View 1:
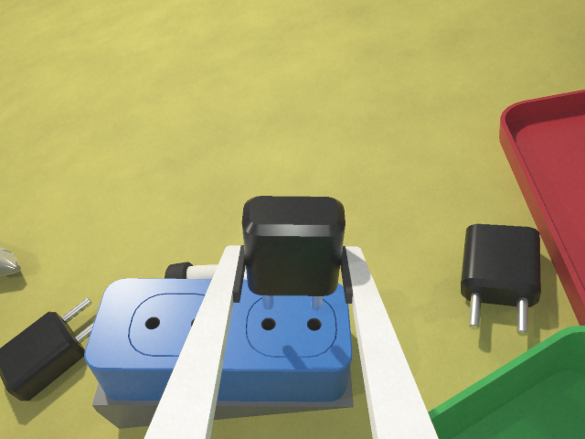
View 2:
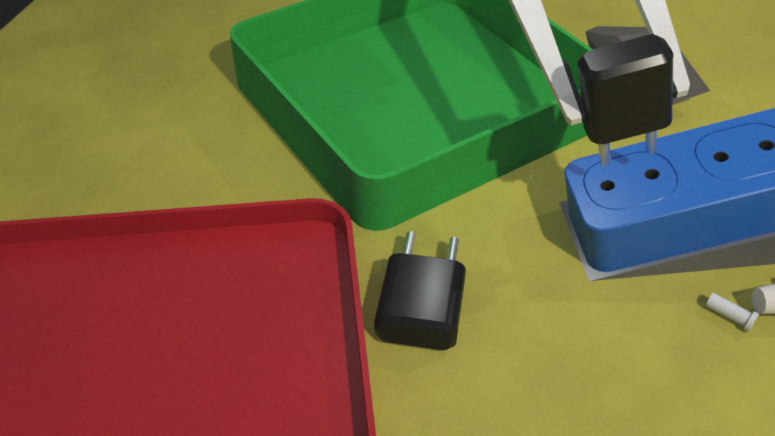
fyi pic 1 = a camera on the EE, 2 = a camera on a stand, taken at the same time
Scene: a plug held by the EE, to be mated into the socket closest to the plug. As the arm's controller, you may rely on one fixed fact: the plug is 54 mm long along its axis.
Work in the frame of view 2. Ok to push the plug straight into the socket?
Yes. It's lined up and straight, so push it straight in.
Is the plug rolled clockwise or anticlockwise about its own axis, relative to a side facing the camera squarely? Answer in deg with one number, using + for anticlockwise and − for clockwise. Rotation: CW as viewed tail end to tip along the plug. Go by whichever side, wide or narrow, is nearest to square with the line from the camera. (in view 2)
17
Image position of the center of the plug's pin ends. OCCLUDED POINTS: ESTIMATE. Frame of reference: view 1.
(292, 306)
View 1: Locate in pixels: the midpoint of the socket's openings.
(291, 324)
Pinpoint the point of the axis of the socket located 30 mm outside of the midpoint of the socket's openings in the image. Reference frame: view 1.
(291, 281)
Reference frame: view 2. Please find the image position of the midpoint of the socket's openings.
(629, 179)
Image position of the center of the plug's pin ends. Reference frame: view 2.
(628, 157)
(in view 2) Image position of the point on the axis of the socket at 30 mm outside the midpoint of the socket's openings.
(628, 127)
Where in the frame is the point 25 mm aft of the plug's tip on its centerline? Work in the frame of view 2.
(626, 111)
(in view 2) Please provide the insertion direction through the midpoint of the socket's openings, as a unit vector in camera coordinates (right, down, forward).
[0.23, 0.66, 0.71]
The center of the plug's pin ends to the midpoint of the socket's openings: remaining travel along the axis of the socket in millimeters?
13.5 mm
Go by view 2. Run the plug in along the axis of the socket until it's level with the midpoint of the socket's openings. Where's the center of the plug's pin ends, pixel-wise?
(629, 179)
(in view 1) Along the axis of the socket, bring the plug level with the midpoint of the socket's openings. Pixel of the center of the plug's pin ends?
(292, 324)
